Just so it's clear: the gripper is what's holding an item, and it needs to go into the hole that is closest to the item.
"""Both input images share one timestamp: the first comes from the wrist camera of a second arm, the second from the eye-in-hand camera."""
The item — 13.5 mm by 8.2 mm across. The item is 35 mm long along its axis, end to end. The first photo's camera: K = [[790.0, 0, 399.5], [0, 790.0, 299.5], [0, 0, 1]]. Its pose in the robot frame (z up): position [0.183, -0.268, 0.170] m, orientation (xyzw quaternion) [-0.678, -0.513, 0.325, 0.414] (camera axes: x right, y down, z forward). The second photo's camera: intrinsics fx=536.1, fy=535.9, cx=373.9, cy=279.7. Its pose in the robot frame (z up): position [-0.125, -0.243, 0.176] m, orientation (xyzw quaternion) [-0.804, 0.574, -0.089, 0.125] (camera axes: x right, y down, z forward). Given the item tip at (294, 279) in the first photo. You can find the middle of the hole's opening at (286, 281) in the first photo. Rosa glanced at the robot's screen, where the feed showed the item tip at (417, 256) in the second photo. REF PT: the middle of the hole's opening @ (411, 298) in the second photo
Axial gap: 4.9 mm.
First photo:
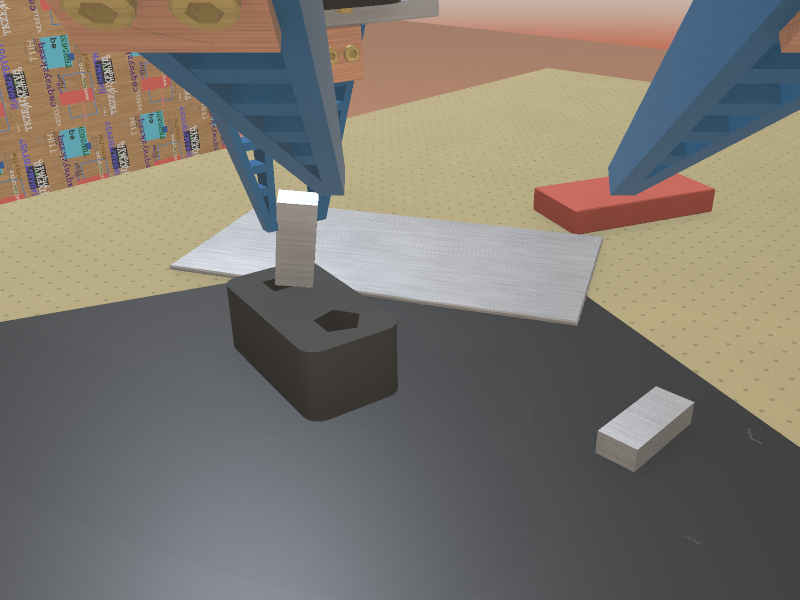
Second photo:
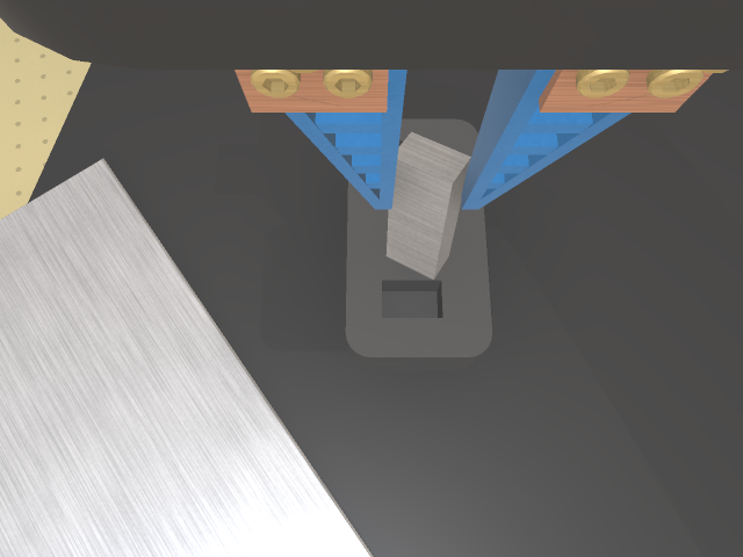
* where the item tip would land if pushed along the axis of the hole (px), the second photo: (416, 262)
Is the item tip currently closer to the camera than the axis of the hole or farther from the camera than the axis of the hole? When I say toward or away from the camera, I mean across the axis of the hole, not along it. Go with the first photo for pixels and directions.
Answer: closer
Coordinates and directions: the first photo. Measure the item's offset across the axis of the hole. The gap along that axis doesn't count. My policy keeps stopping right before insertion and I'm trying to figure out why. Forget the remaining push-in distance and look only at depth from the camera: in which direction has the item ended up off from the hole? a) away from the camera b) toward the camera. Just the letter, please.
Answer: b
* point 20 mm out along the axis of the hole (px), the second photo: (418, 274)
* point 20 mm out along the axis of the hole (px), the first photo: (282, 231)
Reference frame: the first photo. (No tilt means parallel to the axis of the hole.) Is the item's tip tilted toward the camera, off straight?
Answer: No.
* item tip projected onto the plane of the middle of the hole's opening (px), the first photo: (295, 291)
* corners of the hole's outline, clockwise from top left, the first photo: (262, 281), (298, 271), (311, 281), (274, 291)
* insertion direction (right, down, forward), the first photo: [0.02, 0.89, 0.45]
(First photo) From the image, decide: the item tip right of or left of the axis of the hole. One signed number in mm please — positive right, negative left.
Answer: 3
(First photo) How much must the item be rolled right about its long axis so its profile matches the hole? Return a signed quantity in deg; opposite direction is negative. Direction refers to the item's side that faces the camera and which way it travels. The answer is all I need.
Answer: 31.1
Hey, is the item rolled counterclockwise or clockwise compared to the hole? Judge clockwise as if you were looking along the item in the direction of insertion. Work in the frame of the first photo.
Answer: clockwise
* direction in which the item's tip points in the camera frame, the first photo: [-0.12, 0.78, 0.62]
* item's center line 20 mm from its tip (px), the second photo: (424, 204)
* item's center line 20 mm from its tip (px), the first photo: (296, 233)
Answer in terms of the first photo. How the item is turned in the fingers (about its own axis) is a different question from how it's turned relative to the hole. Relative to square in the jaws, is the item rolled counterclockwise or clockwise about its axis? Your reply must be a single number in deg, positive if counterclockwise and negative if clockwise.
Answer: -31.1
